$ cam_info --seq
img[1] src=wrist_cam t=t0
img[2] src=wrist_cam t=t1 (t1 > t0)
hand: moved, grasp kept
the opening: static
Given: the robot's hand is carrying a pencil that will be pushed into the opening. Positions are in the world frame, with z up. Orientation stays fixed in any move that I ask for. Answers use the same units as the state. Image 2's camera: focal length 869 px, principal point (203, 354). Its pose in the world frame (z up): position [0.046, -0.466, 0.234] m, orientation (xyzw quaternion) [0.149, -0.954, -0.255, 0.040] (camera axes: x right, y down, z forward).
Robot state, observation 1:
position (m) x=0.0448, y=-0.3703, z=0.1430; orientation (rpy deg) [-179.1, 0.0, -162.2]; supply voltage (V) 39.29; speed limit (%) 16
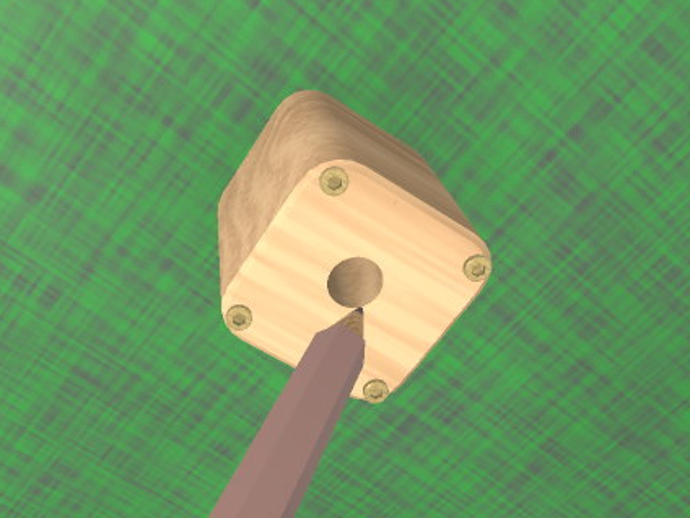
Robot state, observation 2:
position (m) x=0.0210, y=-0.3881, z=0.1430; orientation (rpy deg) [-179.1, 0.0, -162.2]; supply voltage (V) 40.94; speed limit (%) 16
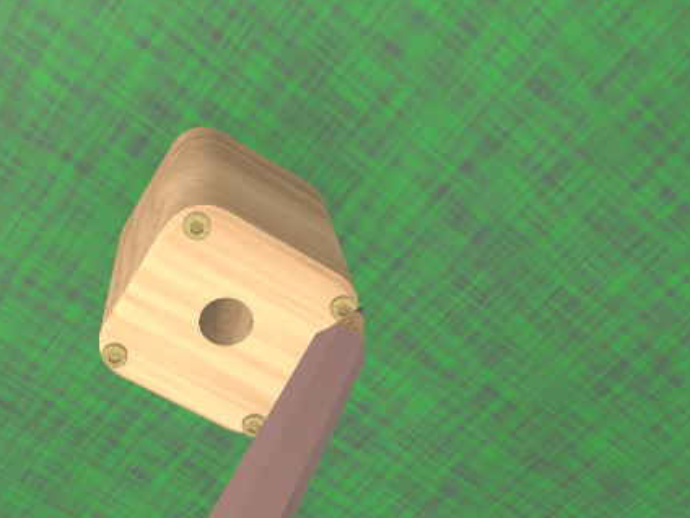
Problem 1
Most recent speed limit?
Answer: 16%
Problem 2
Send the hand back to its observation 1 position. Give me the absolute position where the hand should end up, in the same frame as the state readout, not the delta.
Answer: x=0.0448, y=-0.3703, z=0.1430
